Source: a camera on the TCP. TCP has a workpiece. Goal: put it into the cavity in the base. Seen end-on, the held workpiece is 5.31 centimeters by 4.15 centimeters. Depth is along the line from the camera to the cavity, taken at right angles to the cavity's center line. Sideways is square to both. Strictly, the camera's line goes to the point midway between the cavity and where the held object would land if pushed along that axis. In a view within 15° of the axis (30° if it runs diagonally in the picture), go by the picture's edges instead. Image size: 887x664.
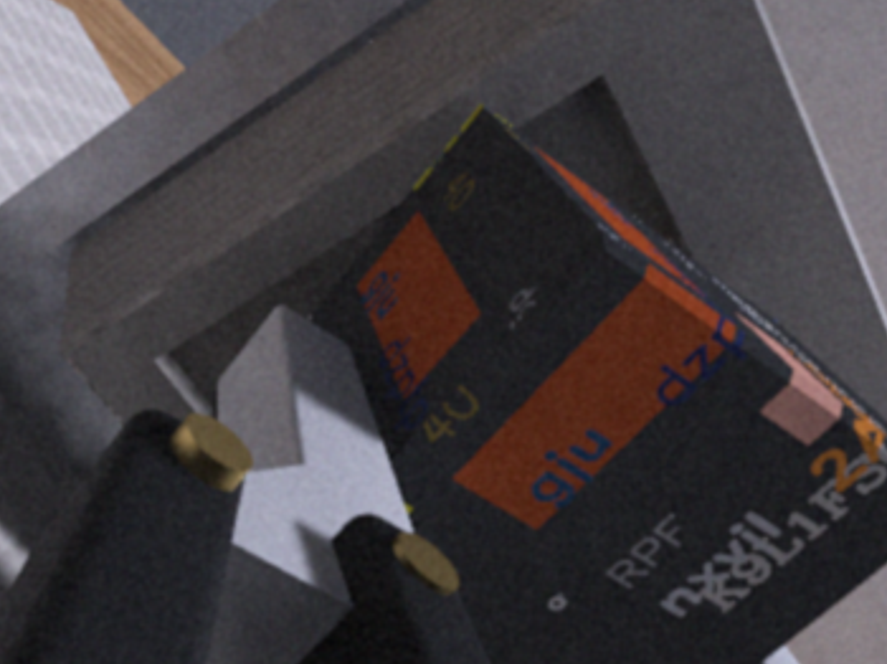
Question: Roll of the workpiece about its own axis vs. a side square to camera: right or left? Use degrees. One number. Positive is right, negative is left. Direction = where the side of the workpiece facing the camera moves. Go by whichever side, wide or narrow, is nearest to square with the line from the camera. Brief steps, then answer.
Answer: Across its leading end, its midline runs from [311, 564] to [628, 222]
Square to the camera, that would run from [246, 505] to [687, 303]
So it's rolled about 27° left
Final answer: -27

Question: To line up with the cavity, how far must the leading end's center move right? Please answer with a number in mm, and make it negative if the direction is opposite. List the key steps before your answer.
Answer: Leading end at [455, 409], cavity at [455, 370]
Gap along the axis ≈ 6.7 mm
Pushed straight in, it lands at [441, 380]
Its miss has a component of 17.1 px left
Scale that way ≈ 9.05 px/mm
Offset = 17.1 / 9.05 = 1.9 mm
Final answer: 1.9

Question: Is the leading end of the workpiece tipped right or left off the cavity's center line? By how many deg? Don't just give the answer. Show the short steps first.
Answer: Leading end at [455, 409]
30 mm back along its center line: [538, 581]
If it were straight, that would be at [537, 582]
The difference has a component of 1.3 px right
At about 11.84 px/mm, that's 1.3 / 11.84 = 0.1 mm
Its back end leans asin(0.1 / 30) = 0° that way
Final answer: 0°

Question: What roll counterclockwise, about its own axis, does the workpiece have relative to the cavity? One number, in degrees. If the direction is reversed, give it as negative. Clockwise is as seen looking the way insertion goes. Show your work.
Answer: Across its leading end, its midline runs from [311, 564] to [628, 222]
Matched to the cavity, that would run from [258, 521] to [679, 282]
So it's rolled about 21° counterclockwise
Final answer: 21
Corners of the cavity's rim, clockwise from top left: [154, 360], [603, 73], [753, 381], [344, 595]
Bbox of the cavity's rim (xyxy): [154, 73, 753, 595]
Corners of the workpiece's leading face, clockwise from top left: [479, 113], [762, 321], [437, 632], [175, 490]
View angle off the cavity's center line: 32°
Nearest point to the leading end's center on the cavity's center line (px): [470, 399]
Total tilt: 0°
